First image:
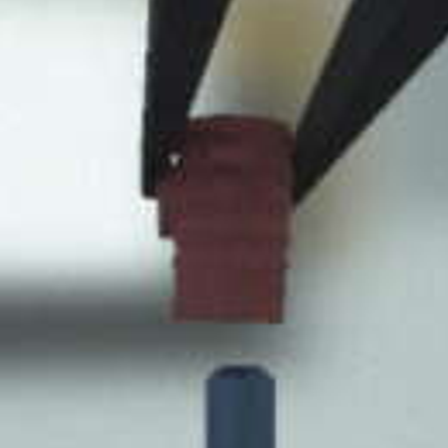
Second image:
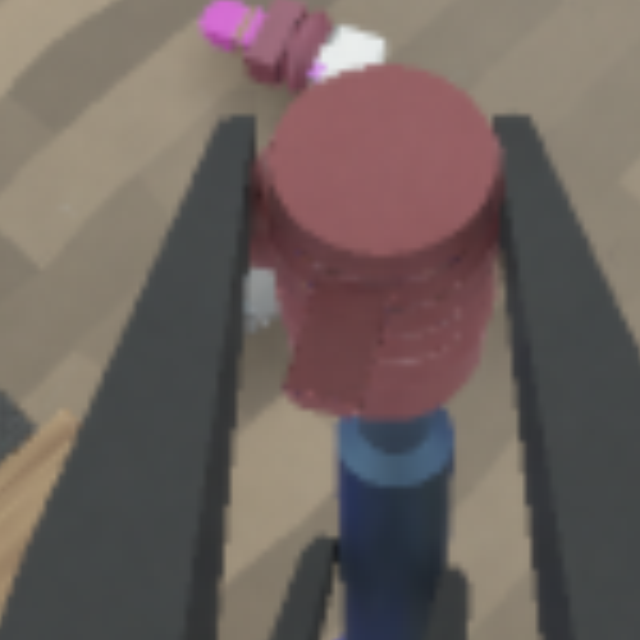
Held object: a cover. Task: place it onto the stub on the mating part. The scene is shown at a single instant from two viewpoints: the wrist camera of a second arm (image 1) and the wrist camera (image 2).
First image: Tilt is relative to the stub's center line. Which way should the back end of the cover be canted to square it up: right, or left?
It should be canted left.
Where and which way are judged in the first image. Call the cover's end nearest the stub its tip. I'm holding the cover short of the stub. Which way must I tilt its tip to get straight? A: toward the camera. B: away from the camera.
A
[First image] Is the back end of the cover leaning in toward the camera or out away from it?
toward
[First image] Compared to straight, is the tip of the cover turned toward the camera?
No
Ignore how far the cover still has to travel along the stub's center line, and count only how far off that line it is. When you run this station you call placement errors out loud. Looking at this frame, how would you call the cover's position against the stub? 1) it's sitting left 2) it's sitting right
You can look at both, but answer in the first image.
1
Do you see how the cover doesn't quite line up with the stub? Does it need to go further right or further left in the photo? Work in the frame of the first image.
It needs to go further right.
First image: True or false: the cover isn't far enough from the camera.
False
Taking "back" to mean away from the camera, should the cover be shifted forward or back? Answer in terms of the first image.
forward
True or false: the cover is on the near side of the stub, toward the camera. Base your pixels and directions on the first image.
False
